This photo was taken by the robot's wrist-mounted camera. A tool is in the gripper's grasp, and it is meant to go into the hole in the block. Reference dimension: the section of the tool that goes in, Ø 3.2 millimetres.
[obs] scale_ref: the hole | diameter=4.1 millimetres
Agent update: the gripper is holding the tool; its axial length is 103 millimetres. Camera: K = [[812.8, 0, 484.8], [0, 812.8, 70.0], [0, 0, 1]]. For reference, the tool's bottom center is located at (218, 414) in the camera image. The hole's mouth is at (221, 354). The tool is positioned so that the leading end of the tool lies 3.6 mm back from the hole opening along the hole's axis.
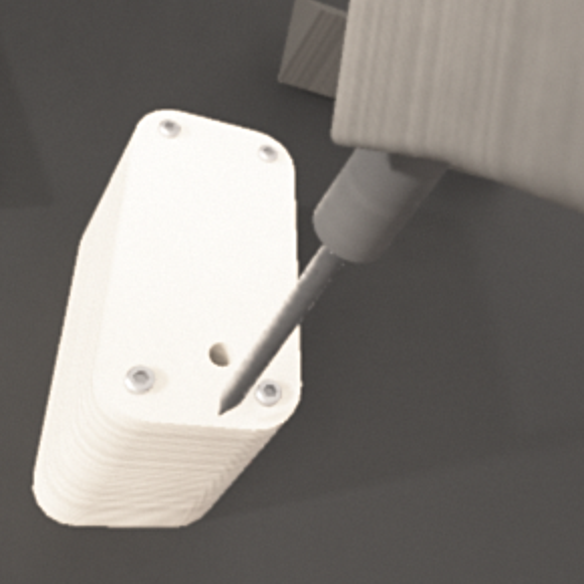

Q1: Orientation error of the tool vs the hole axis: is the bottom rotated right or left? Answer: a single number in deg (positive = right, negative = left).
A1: +1
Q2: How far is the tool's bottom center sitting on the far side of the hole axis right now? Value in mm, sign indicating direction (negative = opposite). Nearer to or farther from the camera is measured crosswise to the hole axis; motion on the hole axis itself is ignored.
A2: -10.3
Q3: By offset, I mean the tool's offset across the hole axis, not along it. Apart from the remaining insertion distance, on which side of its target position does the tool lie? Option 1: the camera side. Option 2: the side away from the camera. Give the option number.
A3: 1
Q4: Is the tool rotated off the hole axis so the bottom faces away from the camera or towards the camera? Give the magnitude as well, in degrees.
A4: towards, 2°
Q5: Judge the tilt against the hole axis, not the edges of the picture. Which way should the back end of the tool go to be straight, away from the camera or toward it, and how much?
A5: Toward the camera, 2 degrees.
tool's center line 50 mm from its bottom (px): (387, 178)
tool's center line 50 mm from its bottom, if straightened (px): (391, 191)
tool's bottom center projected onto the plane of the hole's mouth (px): (209, 427)
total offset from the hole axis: 11.4 mm
